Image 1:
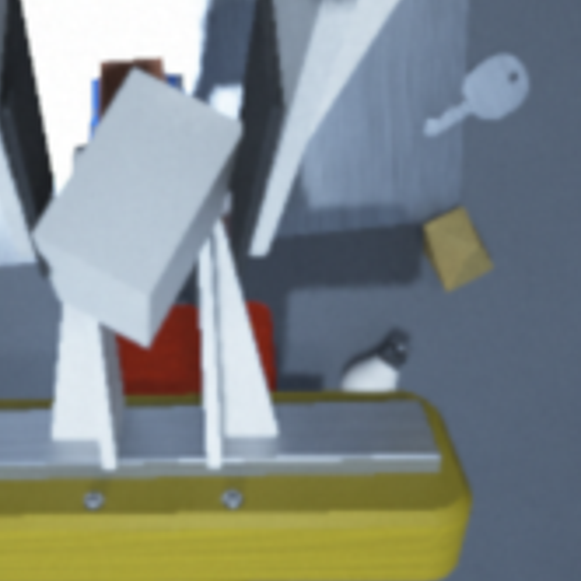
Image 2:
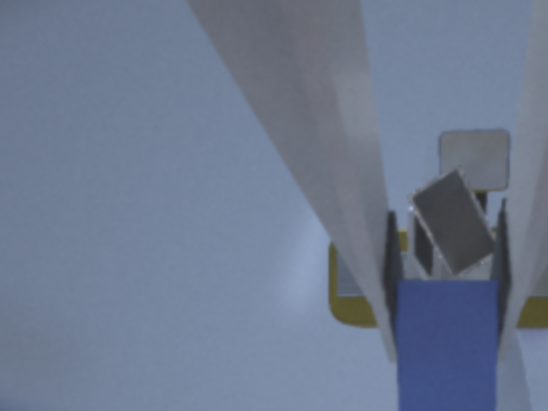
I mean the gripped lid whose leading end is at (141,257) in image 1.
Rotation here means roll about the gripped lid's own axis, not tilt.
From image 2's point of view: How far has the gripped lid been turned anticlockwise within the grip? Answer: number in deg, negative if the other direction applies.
29
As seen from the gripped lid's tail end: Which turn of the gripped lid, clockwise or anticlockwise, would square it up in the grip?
Anticlockwise
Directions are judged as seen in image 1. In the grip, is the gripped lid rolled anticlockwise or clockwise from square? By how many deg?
29° clockwise
